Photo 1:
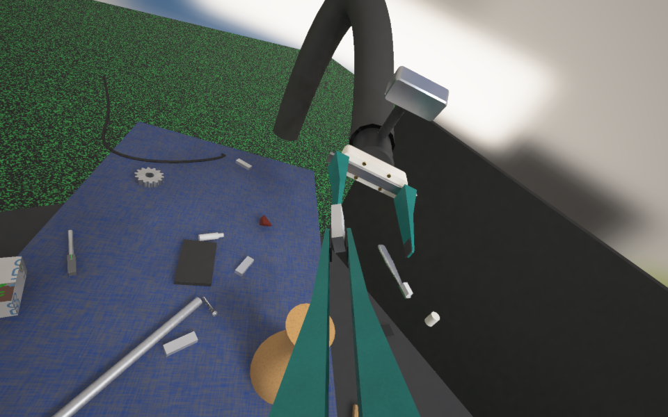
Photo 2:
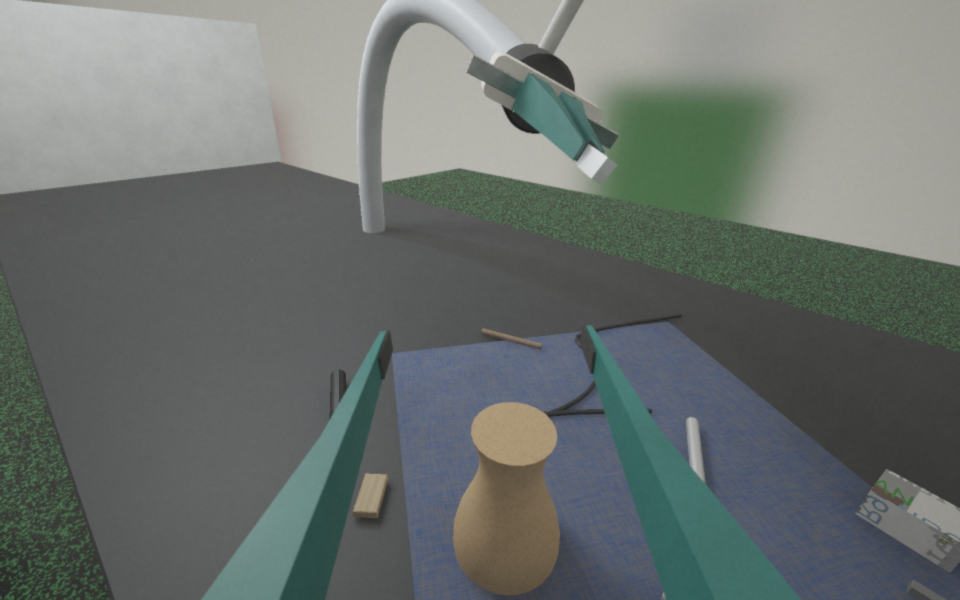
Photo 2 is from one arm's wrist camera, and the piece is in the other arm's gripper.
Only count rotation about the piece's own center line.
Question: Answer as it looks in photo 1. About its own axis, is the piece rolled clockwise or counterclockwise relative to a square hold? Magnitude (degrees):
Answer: 8° counterclockwise
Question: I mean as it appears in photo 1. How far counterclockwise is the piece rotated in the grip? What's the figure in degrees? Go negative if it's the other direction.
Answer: 8
